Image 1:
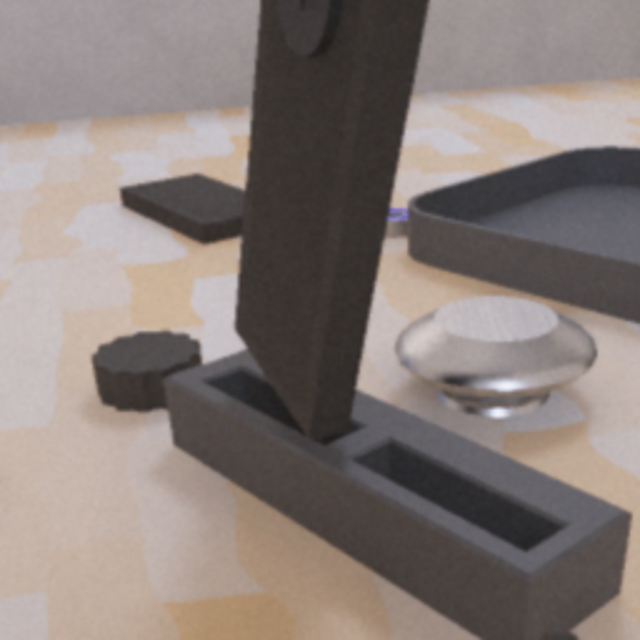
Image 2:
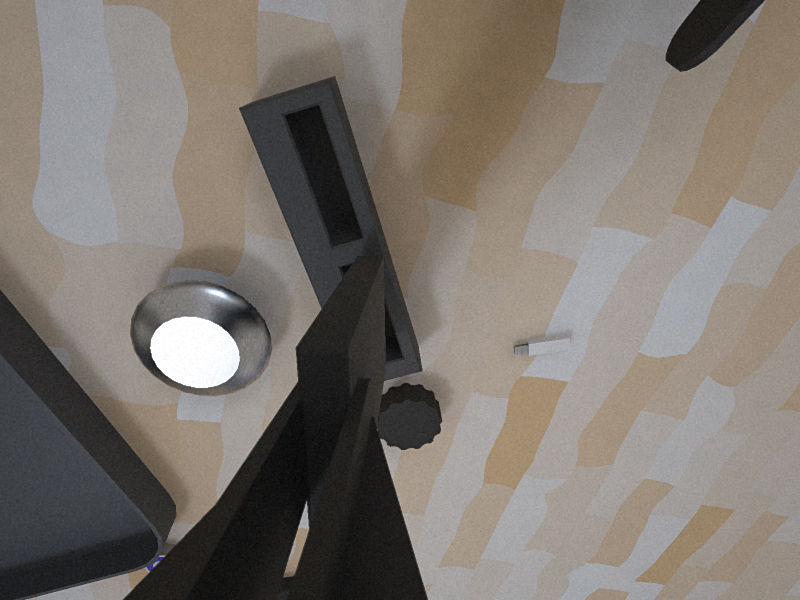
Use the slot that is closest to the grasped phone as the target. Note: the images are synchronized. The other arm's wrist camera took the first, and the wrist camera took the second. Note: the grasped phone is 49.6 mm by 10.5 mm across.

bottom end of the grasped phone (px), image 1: (287, 380)
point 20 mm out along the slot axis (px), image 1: (273, 330)
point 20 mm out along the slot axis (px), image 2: (374, 340)
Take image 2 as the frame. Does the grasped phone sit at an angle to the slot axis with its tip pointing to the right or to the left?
right
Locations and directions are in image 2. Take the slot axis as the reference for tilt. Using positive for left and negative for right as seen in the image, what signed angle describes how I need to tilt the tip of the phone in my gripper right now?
6°
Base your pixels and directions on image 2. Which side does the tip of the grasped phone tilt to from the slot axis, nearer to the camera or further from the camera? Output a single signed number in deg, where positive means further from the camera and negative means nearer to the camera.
13
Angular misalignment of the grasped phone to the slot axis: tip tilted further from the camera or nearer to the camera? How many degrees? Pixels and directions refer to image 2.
further, 13 degrees
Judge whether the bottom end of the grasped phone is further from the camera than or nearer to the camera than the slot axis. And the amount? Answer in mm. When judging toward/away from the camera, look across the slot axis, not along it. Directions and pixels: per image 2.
nearer, 5.6 mm
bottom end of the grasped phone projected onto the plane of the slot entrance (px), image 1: (289, 409)
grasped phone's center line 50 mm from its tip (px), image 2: (357, 362)
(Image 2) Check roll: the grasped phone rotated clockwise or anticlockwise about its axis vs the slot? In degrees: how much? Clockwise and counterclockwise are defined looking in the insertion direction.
clockwise, 15 degrees
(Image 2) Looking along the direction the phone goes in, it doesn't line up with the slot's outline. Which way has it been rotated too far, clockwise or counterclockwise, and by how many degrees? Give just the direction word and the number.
clockwise 15
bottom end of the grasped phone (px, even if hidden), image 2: (372, 314)
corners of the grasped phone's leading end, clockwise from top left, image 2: (360, 257), (381, 257), (383, 366), (364, 366)
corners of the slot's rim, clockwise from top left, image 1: (204, 380), (240, 366), (363, 426), (324, 443)
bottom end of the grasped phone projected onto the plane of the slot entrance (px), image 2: (372, 304)
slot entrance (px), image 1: (279, 401)
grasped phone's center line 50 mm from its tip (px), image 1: (311, 192)
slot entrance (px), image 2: (373, 315)
